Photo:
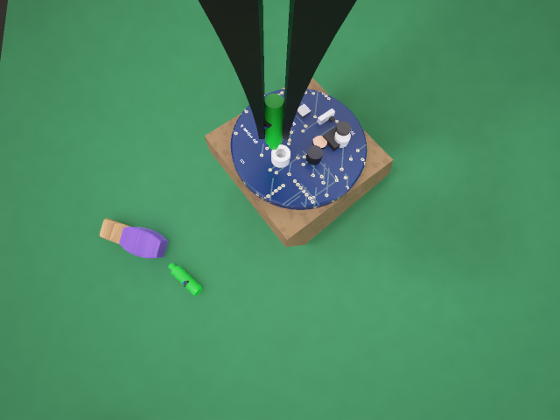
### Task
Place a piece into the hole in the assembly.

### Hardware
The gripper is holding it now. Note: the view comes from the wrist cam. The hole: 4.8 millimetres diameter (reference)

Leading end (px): (273, 146)
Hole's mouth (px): (280, 153)
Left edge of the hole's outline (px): (275, 152)
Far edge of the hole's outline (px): (281, 148)
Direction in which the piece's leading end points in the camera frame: [-0.03, 0.40, 0.92]
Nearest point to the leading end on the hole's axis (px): (281, 151)
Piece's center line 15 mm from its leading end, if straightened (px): (274, 127)
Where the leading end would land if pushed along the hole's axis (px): (273, 148)
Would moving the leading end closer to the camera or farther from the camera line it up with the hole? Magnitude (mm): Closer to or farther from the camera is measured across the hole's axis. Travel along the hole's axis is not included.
2.2 mm closer
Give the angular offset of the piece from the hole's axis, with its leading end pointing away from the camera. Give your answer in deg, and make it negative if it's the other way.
-4
